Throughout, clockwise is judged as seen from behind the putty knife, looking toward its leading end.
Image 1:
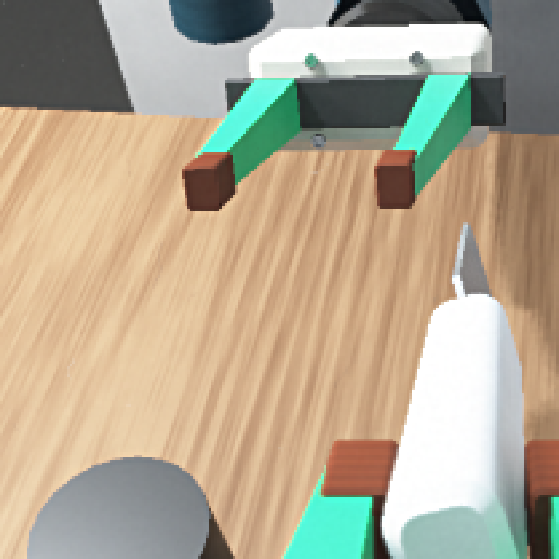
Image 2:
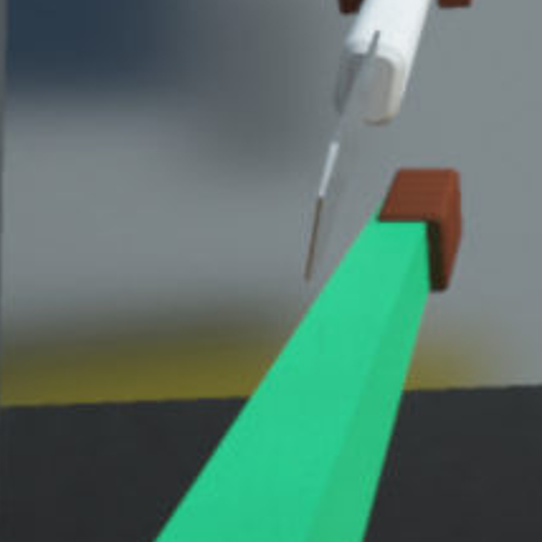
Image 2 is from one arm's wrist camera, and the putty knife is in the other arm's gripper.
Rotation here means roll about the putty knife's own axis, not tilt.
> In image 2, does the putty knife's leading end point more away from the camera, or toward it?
Toward

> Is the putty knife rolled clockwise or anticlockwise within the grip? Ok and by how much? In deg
Anticlockwise, 16 deg

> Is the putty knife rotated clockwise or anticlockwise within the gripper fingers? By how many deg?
Anticlockwise, 16 deg
